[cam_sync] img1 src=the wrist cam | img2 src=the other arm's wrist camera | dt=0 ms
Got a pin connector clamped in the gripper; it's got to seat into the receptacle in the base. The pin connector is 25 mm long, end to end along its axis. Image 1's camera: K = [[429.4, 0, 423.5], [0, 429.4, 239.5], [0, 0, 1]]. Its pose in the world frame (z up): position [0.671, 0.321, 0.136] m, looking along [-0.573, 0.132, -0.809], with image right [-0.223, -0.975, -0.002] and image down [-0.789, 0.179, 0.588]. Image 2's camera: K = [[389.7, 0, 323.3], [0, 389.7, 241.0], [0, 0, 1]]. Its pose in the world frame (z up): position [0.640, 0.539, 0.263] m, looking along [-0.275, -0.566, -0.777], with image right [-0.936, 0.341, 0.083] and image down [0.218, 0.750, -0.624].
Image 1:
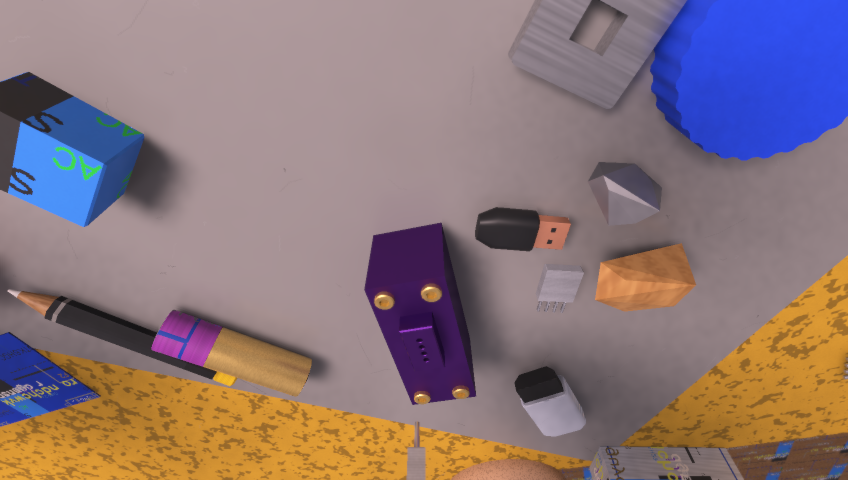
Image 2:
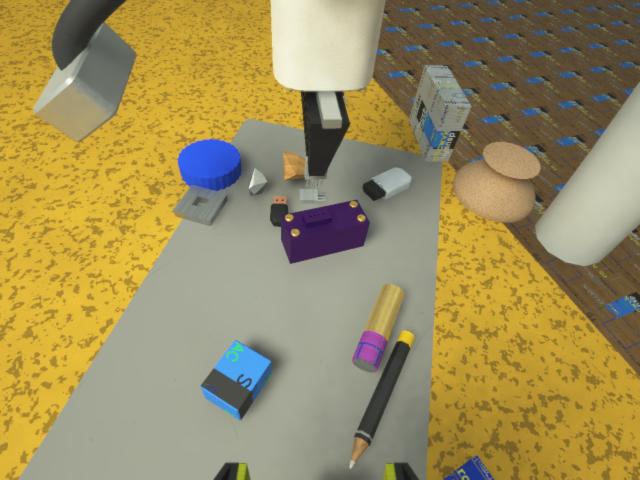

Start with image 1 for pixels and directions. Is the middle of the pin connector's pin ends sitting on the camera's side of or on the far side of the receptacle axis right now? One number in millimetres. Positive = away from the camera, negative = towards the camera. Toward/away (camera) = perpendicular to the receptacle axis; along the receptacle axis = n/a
-4.5

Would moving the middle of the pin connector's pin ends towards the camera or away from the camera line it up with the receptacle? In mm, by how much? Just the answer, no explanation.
4.5 mm away

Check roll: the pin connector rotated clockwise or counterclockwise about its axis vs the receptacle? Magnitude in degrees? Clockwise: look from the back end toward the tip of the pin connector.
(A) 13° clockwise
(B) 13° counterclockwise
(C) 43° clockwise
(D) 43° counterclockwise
A

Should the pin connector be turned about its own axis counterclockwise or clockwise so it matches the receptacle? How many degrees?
13° counterclockwise
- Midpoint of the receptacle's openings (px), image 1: [422, 350]
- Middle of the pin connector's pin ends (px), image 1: [417, 432]
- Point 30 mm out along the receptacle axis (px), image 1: [422, 432]
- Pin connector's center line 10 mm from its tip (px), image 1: [416, 469]
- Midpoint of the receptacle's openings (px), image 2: [317, 214]
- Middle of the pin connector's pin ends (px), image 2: [314, 185]
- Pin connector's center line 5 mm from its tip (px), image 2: [315, 180]
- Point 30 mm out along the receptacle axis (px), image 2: [320, 186]
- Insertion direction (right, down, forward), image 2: [-0.08, 0.62, 0.78]
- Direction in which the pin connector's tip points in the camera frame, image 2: [-0.11, 0.62, 0.77]
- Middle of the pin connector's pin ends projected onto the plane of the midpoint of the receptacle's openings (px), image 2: [311, 216]
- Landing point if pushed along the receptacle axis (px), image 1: [418, 341]
